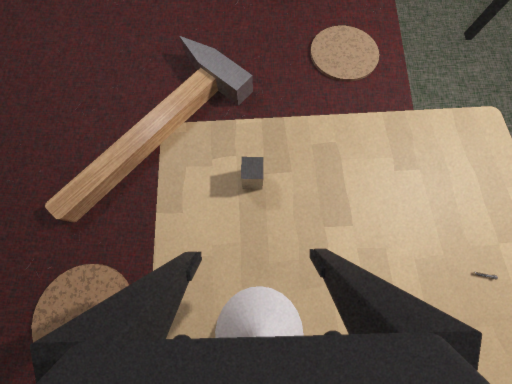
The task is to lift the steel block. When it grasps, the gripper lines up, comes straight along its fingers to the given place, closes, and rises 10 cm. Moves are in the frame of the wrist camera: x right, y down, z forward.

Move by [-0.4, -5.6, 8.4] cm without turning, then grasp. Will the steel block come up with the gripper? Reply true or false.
true

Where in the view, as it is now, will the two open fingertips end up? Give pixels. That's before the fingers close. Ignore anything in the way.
[217, 173] and [285, 171]

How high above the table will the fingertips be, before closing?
2.8 cm
